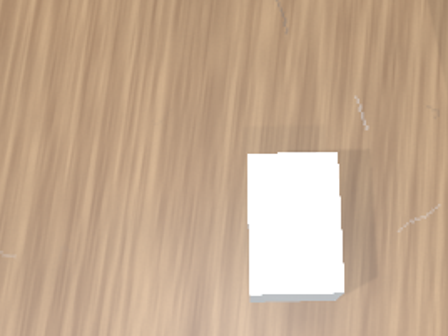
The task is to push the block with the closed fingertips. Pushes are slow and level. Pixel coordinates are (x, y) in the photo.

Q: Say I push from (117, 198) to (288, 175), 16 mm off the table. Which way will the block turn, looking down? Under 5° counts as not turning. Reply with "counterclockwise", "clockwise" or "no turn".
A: clockwise
